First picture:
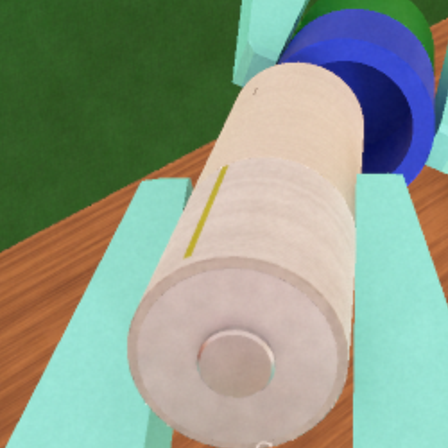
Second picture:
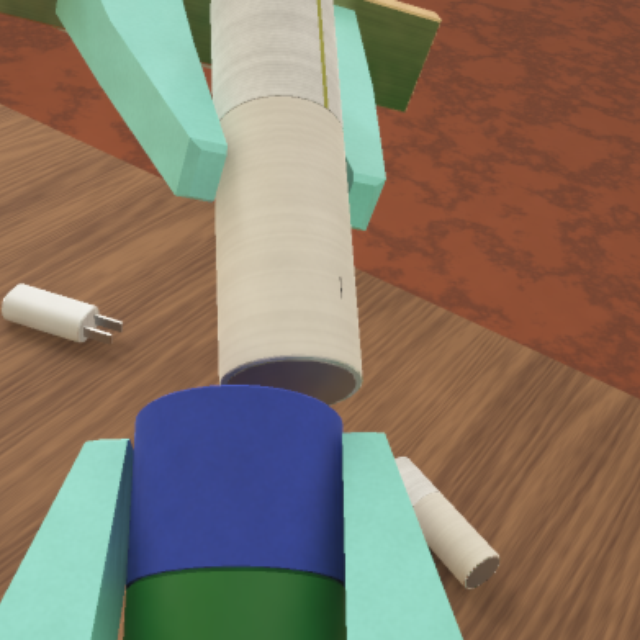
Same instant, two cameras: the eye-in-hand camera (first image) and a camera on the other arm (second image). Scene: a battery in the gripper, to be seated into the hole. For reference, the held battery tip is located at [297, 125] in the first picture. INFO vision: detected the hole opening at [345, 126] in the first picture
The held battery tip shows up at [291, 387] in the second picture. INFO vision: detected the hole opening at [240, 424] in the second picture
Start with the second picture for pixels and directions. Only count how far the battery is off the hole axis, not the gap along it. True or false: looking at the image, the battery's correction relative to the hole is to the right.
False
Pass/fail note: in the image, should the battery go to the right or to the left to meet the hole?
To the left
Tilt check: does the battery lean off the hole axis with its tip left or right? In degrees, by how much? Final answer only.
right, 2°
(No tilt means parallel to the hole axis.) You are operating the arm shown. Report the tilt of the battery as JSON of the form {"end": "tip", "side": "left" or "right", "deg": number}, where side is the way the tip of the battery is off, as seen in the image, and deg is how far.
{"end": "tip", "side": "right", "deg": 2}
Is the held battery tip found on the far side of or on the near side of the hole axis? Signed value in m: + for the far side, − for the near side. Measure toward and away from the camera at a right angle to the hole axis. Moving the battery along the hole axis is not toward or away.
0.0003
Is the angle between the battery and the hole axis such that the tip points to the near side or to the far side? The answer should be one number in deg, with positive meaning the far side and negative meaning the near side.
1
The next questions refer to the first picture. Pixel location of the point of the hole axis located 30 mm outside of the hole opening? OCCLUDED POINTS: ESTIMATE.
[328, 195]
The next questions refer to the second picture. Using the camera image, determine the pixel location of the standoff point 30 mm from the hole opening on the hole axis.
[242, 243]
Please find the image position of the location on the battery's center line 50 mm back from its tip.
[277, 105]
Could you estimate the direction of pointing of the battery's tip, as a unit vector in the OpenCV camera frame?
[0.06, 0.94, -0.33]
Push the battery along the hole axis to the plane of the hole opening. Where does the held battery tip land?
[291, 425]
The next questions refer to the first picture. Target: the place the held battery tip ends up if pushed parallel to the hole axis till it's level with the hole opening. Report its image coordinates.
[302, 114]
